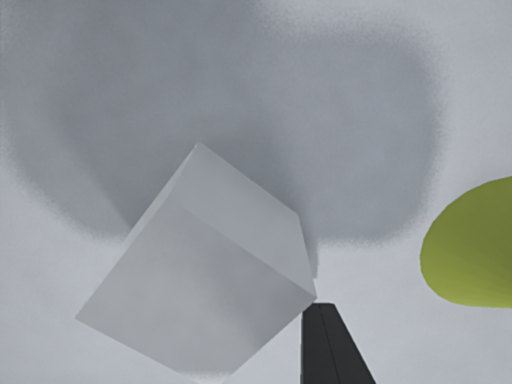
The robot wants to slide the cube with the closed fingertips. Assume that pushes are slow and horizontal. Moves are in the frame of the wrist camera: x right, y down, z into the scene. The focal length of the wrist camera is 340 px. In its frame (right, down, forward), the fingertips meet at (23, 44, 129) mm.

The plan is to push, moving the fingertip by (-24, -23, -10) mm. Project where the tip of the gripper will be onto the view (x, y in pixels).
(253, 254)

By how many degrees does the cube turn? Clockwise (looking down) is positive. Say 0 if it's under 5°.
-14
